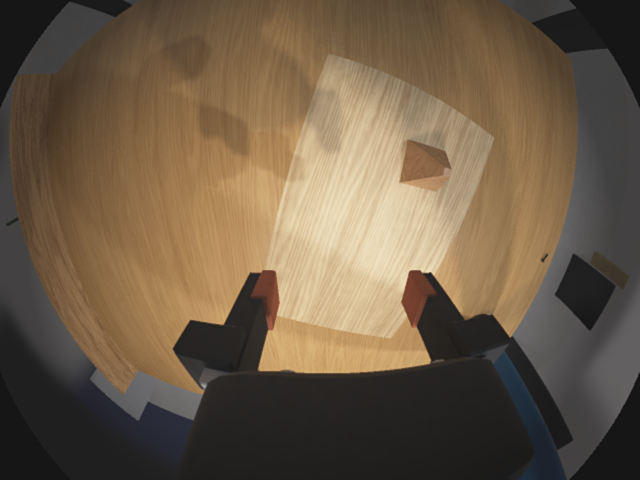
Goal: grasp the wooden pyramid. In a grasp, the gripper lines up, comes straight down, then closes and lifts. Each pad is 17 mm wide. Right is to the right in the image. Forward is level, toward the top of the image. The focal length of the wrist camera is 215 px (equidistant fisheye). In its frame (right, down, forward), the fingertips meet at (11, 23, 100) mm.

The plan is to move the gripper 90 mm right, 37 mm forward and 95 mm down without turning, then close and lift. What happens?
It's held firmly, and lifts cleanly.

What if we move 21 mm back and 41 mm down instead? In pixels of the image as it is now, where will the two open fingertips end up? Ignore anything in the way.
(291, 276) and (380, 276)

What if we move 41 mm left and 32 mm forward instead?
(190, 226) and (323, 226)

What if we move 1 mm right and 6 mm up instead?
(278, 295) and (410, 294)

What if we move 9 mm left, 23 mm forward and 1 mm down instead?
(254, 243) and (394, 244)

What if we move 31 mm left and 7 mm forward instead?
(218, 272) and (344, 276)

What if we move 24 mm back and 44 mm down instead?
(292, 278) and (379, 278)

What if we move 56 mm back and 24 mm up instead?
(284, 387) and (391, 384)

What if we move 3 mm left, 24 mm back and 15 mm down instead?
(282, 304) and (384, 304)
